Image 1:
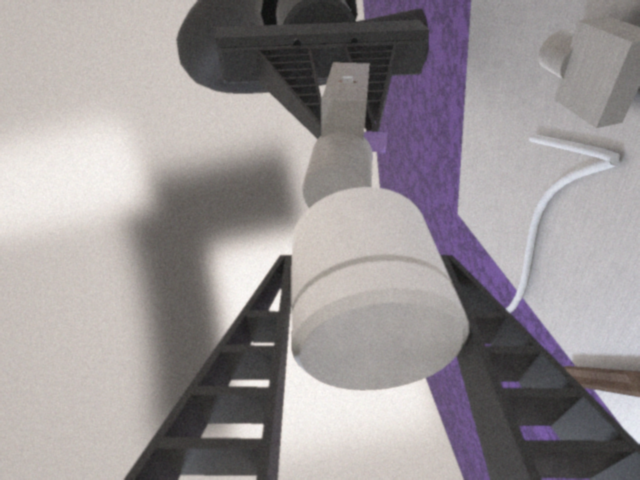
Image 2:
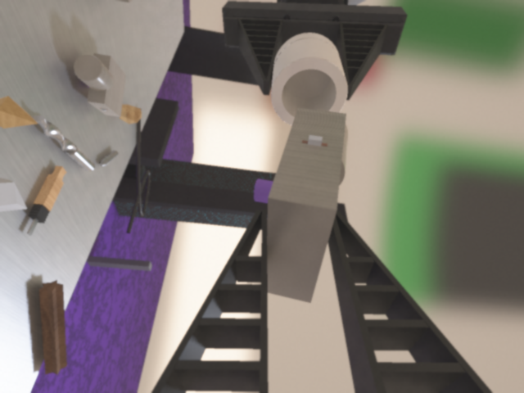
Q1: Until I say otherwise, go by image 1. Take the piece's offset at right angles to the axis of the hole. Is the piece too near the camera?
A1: No
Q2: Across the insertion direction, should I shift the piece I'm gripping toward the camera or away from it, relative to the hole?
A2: I should shift it toward the camera.
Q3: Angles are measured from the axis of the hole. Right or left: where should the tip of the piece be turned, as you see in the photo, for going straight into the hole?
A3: right
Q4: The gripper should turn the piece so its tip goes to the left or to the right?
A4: So the tip goes to the right.
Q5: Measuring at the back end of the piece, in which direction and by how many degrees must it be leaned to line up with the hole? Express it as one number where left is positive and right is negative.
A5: +10.2°
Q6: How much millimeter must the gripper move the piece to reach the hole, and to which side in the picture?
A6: 4.3 mm to the right
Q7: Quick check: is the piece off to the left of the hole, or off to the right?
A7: It's off to the left.
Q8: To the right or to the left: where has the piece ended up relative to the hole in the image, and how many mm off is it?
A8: To the left, 4.3 mm
